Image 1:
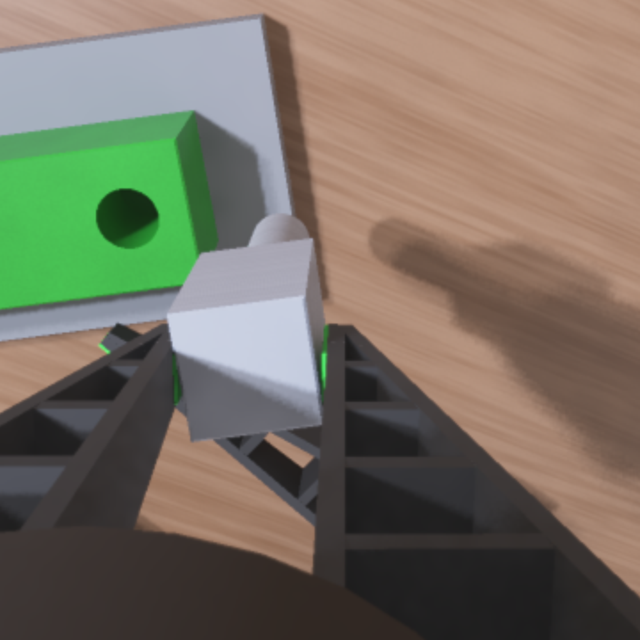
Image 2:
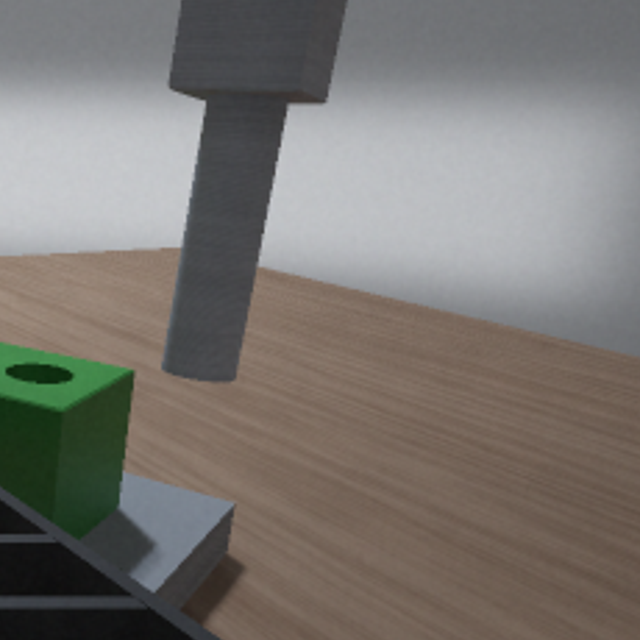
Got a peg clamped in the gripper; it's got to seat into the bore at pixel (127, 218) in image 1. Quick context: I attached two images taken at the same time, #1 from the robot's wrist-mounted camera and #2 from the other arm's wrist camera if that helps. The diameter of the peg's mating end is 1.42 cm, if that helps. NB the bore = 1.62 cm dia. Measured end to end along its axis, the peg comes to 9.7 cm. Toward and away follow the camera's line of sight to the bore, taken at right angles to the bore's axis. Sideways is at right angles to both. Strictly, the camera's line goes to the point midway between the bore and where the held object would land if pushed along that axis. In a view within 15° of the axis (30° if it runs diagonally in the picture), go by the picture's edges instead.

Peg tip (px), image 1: (281, 241)
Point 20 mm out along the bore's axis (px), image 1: (112, 242)
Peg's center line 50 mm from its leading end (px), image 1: (267, 294)
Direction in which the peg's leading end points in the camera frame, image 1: [-0.04, -0.25, 0.97]
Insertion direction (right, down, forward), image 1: [-0.04, -0.34, 0.94]
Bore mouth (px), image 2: (39, 373)
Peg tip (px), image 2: (197, 373)
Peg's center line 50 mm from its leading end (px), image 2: (244, 114)
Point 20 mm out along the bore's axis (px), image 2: (46, 290)
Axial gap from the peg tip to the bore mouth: 10.0 mm
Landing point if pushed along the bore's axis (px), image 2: (191, 420)
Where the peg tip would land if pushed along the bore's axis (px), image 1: (282, 229)
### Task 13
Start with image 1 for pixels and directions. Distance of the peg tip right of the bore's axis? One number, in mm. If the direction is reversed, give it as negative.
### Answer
+37.5
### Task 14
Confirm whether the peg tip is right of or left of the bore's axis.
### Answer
Right
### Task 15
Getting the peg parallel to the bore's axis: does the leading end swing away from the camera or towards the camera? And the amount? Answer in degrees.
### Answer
Towards, 5°
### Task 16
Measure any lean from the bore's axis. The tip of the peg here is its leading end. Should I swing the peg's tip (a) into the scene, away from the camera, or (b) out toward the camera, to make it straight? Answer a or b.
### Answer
b
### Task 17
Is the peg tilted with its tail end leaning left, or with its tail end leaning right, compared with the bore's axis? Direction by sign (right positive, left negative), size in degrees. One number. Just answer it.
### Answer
-2
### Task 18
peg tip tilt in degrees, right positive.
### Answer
2
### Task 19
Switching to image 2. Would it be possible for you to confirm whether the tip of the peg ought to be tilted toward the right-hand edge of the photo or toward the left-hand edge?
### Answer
It ought to be tilted toward the right-hand edge.
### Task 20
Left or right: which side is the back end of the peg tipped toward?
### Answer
Right
